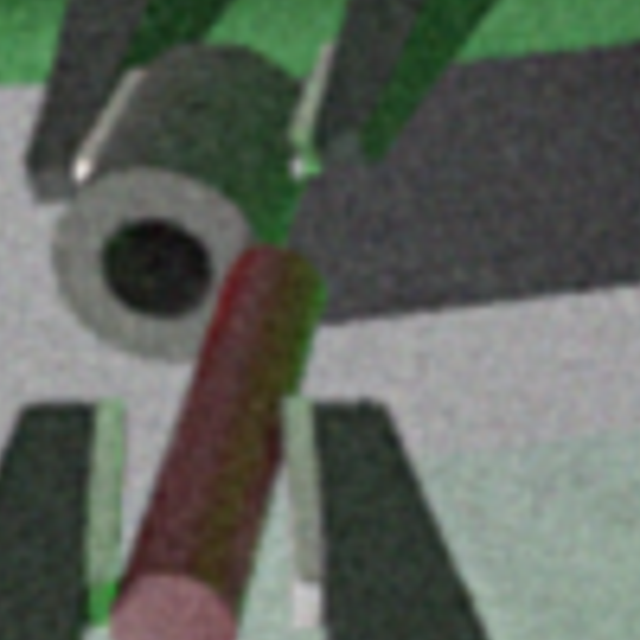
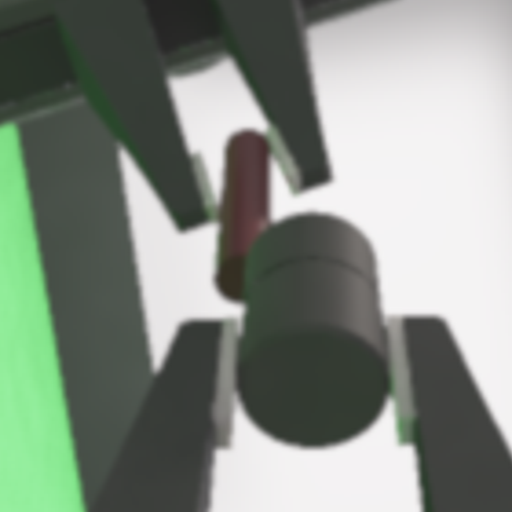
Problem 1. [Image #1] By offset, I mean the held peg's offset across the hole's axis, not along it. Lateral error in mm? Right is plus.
10.0 mm
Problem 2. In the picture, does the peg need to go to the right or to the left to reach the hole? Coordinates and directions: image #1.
It needs to go to the left.
